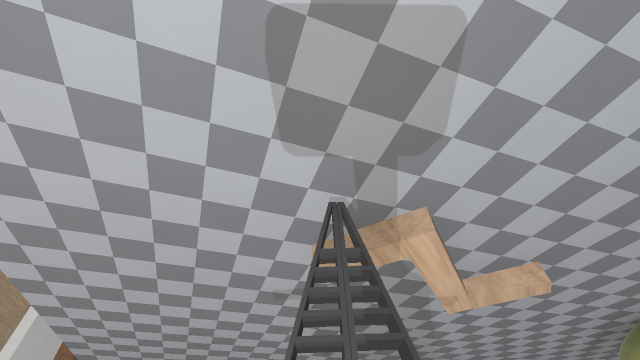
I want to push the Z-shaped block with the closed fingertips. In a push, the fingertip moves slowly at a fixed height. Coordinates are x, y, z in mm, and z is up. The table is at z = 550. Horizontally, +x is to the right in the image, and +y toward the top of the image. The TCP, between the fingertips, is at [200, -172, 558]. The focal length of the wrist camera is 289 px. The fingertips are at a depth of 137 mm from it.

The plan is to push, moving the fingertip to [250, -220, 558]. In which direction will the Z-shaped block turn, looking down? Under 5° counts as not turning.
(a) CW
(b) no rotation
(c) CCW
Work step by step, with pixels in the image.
The push goes from [335, 206] to [416, 255].
In the image, it goes mostly right.
The center of mass is at [439, 270].
The push's line passes through the center of mass.
Pushing right, through the center of mass, slides it with almost no turn.
Answer: b
